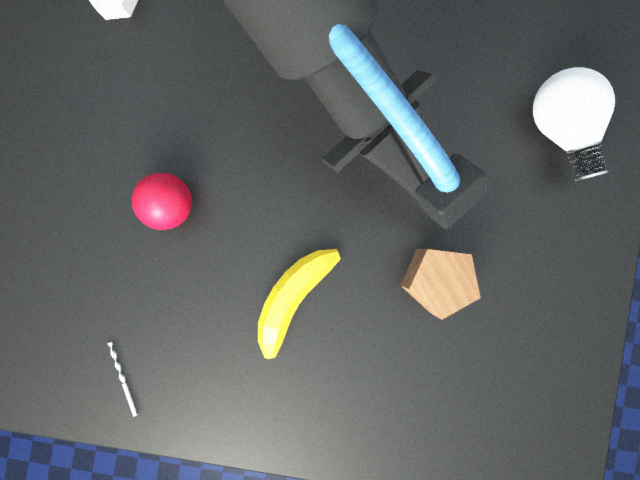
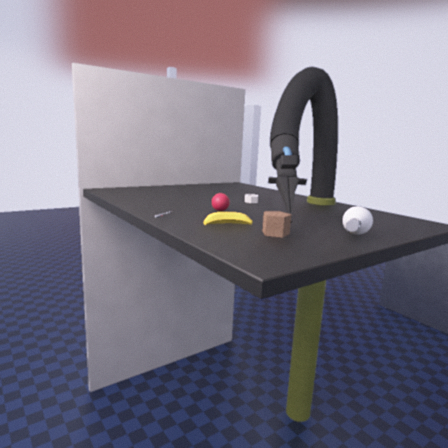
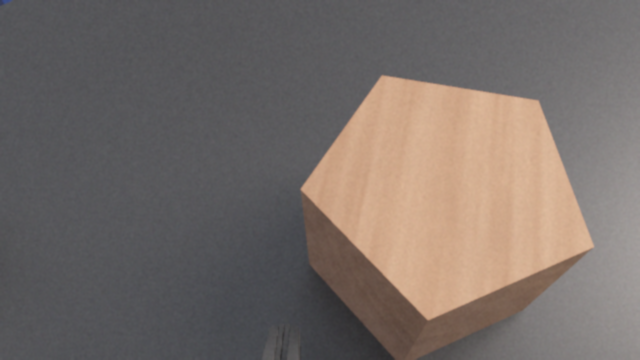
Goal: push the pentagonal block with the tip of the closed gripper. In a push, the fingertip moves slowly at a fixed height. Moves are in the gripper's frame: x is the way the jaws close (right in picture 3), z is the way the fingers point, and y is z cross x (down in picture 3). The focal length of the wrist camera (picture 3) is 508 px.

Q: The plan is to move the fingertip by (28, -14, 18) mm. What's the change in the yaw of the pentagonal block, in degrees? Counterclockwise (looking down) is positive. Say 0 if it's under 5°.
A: 0
